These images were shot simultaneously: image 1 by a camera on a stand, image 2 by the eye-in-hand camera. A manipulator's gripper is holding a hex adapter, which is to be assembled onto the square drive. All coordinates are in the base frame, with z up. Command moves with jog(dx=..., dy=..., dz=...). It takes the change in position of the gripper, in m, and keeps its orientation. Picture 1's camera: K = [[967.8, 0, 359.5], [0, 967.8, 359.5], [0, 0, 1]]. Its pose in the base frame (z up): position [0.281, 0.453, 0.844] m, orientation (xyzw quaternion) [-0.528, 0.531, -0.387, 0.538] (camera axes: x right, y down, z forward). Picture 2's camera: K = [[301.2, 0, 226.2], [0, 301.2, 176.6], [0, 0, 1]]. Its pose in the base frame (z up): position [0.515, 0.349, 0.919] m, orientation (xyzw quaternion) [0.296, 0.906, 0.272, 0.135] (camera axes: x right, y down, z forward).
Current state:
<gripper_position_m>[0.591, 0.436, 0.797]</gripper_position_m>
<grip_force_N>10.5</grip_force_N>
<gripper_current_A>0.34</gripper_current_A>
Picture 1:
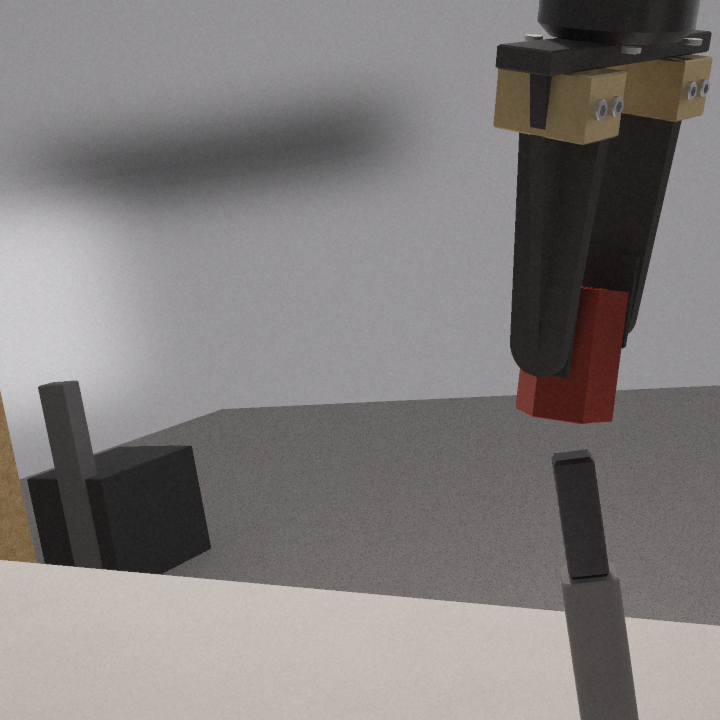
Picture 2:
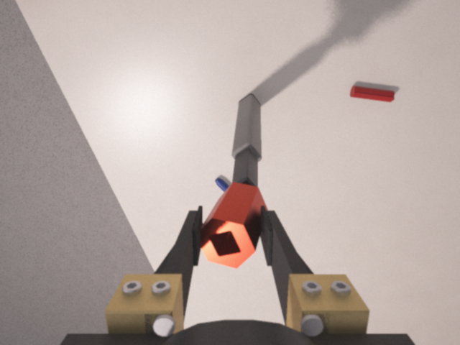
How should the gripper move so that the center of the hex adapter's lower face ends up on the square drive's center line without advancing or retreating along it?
jog(dx=-0.001, dy=-0.001, dz=0.000)
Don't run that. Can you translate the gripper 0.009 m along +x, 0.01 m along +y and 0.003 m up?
jog(dx=0.009, dy=0.010, dz=0.003)
